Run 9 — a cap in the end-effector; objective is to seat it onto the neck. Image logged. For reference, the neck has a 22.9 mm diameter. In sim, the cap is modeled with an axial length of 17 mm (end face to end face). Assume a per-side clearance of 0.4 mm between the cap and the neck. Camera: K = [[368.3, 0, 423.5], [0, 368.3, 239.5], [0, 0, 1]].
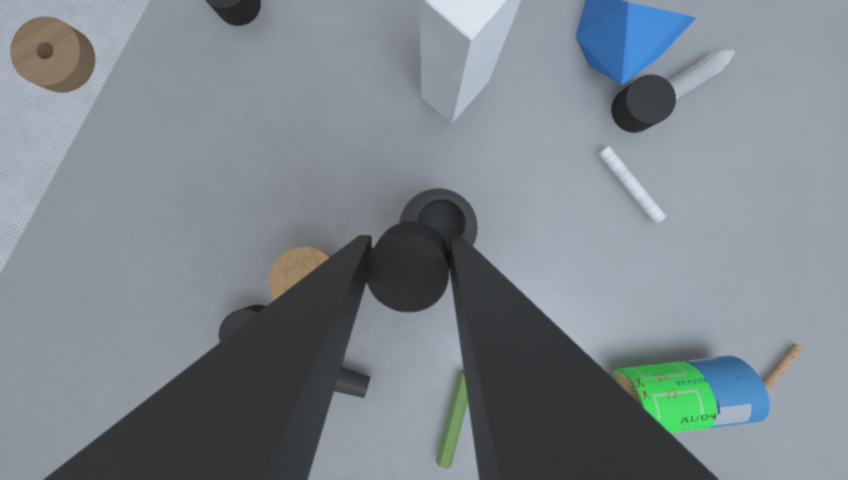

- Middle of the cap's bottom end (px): (412, 257)
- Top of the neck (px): (441, 223)
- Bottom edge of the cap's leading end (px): (413, 291)
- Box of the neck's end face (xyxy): [412, 195, 469, 252]
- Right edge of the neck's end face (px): (470, 223)
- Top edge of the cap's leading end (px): (410, 221)
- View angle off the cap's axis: 20°
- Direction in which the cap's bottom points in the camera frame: [0.07, -0.28, 0.96]
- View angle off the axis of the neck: 4°
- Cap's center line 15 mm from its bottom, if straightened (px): (410, 258)
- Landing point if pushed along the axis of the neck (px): (412, 256)
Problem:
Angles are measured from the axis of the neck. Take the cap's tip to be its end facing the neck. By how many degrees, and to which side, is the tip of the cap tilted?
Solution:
4° to the right
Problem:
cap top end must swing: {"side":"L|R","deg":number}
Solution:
{"side":"R","deg":4}
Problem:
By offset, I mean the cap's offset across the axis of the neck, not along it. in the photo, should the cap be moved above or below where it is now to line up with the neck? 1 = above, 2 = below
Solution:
1
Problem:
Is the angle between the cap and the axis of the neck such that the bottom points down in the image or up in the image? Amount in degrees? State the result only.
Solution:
Up, 17°
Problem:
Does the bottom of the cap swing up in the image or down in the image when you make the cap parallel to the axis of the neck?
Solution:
Down
